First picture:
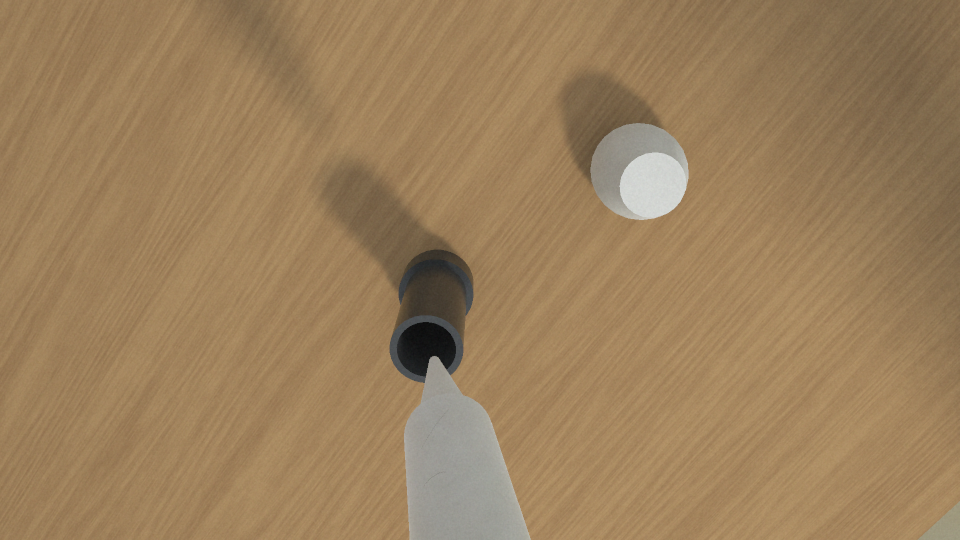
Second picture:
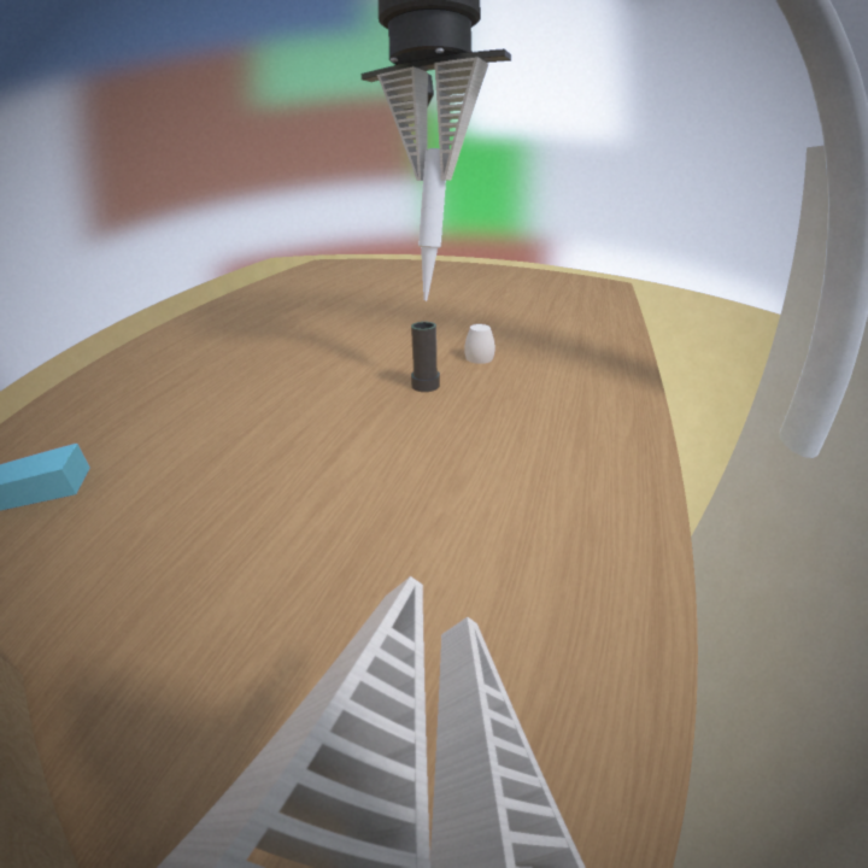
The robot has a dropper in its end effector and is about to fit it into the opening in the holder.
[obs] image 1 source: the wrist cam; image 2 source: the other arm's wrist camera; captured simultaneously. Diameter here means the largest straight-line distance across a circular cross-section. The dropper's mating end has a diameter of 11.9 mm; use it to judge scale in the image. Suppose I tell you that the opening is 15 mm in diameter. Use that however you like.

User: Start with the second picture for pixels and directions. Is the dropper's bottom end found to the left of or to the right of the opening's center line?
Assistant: right
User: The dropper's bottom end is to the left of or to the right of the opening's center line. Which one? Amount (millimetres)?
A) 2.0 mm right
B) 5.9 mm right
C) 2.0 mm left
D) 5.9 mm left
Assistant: A
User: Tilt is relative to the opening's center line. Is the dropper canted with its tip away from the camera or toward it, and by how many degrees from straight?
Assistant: Tip toward the camera, 7°
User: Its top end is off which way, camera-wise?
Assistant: Away from the camera.
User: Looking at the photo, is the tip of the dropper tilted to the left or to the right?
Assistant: To the left.
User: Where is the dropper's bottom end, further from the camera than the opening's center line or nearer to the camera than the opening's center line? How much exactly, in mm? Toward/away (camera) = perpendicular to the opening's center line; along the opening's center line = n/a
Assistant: 5.7 mm further
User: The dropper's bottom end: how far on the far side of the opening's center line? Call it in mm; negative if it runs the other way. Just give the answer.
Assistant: +5.7
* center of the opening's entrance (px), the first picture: (426, 349)
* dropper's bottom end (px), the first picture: (434, 361)
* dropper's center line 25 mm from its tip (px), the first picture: (442, 402)
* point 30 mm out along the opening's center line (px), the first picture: (416, 407)
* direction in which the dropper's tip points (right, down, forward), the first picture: [-0.12, -0.21, 0.97]
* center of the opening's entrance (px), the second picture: (423, 325)
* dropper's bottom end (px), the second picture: (425, 300)
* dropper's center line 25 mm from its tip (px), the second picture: (427, 266)
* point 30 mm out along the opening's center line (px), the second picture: (422, 286)
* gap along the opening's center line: 17.7 mm
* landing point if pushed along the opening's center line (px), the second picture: (426, 322)
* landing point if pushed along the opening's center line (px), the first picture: (438, 330)
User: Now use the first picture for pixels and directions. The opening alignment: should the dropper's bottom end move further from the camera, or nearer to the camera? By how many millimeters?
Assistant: 5.6 mm further
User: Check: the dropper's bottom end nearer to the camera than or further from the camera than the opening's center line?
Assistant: nearer
